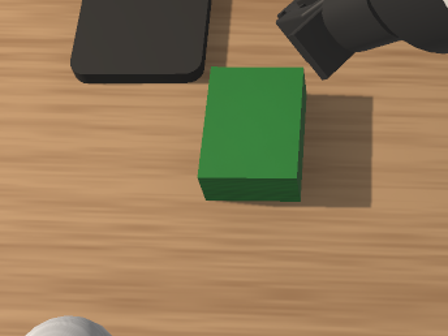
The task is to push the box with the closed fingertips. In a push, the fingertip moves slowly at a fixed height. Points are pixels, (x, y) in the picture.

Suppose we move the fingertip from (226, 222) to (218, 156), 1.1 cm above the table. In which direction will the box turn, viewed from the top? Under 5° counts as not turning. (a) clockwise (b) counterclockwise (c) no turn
a
